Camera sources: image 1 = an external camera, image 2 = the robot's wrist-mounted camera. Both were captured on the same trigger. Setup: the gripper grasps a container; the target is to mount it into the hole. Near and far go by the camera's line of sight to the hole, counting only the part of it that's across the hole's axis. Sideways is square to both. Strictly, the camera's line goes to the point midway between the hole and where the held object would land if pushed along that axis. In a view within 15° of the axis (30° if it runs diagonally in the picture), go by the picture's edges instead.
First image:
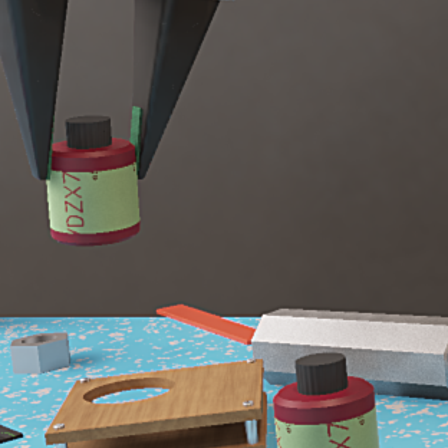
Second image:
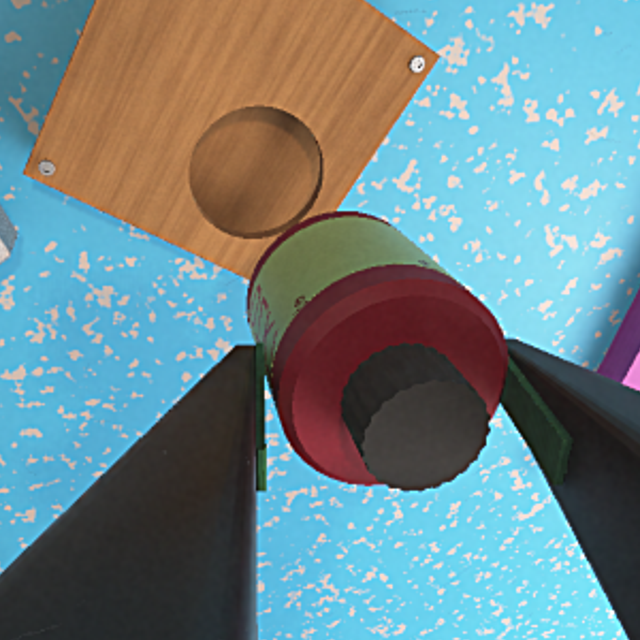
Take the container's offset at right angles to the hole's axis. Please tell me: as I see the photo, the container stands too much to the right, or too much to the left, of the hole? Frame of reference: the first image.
Too much to the left
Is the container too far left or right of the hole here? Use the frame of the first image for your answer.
left
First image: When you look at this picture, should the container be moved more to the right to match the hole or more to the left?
right
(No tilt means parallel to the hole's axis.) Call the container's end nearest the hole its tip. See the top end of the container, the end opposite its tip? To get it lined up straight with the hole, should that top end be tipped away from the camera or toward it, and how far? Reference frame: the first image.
Away from the camera, 7 degrees.
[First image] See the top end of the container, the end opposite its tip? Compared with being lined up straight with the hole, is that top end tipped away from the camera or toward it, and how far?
Toward the camera, 7 degrees.
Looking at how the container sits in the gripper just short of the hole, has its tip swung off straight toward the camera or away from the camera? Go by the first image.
Its tip has swung 7° away from the camera.
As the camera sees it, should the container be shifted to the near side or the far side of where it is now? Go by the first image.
the far side
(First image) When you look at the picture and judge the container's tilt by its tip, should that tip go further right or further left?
The tip should go further right.
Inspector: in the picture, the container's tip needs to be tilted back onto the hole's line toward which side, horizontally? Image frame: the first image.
Right
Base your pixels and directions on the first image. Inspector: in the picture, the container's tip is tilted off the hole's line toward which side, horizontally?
Left
